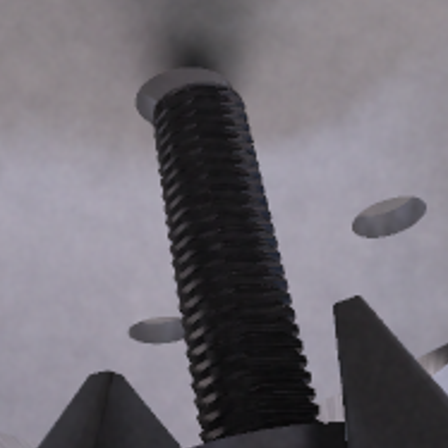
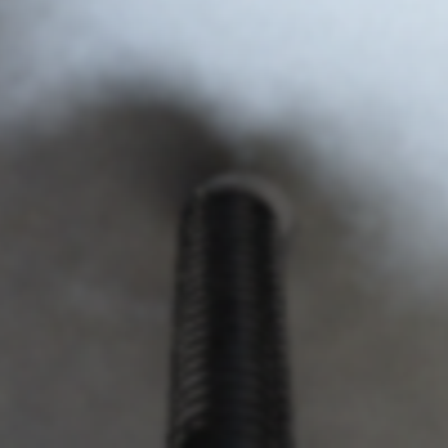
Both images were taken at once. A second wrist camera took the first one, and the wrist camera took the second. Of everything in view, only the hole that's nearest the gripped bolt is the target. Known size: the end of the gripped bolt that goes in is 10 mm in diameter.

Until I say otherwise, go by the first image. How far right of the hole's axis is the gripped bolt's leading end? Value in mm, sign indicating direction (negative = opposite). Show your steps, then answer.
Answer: Tip at (198, 109), hole at (184, 99)
Gap along the axis ≈ 1.6 mm
Pushed straight in, it lands at (196, 98)
Its miss has a component of 11.3 px right
Scale that way ≈ 9.42 px/mm
Offset = 11.3 / 9.42 = 1.2 mm
Answer: 1.2

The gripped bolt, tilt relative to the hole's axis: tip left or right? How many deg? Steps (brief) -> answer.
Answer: Tip at (198, 109)
30 mm back along its center line: (247, 362)
If it were straight, that would be at (244, 364)
The difference has a component of 3.1 px right
At about 12.09 px/mm, that's 3.1 / 12.09 = 0.3 mm
Its rear end leans asin(0.3 / 30) = 1° that way, so its tip points left
Answer: 1° left

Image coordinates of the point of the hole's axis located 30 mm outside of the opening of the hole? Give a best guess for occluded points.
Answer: (227, 350)

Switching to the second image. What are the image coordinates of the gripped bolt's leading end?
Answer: (229, 232)

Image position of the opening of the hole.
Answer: (241, 227)

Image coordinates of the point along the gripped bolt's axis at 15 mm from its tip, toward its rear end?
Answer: (230, 345)

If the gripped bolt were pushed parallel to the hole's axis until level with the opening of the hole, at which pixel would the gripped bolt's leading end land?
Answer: (229, 222)
